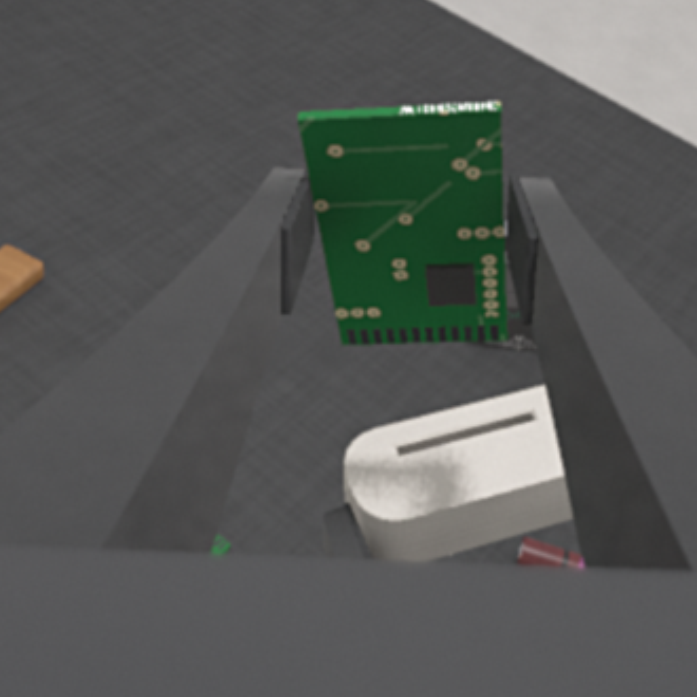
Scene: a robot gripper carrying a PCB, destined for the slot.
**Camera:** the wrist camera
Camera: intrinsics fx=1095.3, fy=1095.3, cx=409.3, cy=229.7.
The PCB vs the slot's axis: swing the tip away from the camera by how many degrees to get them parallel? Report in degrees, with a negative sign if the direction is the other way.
-2
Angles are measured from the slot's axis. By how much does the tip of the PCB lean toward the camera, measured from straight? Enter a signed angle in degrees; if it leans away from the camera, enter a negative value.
-2°
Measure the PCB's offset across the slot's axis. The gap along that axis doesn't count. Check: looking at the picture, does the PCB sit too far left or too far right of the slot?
Too far left
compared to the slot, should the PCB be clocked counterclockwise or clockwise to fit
counterclockwise
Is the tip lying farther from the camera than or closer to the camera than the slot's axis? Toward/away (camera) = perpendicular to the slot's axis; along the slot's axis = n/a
Closer
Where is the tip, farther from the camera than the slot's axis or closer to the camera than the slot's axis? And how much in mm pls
7.0 mm closer
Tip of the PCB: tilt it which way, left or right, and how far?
6° to the left
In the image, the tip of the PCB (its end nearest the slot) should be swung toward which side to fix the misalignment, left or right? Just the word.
left
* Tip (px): (424, 339)
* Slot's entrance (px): (466, 431)
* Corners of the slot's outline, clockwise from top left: (395, 445), (531, 409), (535, 418), (399, 454)
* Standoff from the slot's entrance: 32.3 mm
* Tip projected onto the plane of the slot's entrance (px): (417, 459)
